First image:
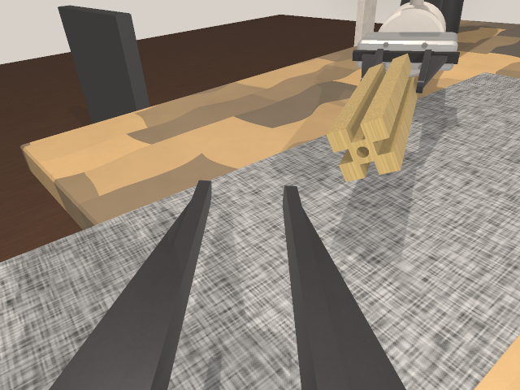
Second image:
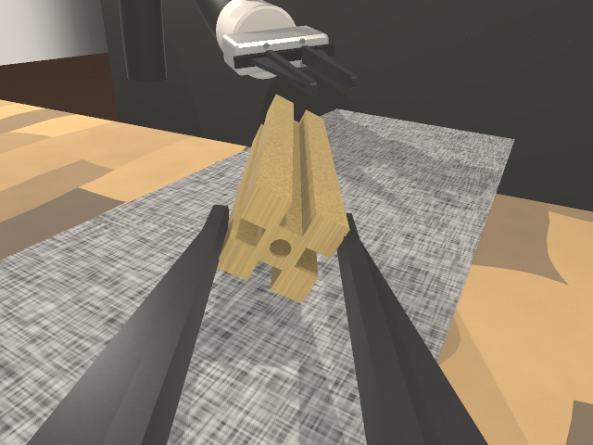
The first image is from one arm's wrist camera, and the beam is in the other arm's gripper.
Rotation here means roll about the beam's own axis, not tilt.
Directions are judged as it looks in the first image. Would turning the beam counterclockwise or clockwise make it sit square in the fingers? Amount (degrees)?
24° clockwise

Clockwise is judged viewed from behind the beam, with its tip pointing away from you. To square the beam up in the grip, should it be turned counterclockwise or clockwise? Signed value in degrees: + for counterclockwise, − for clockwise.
24

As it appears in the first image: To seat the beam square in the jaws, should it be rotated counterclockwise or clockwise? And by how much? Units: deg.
24° clockwise

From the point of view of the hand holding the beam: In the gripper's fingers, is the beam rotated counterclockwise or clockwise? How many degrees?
24° clockwise
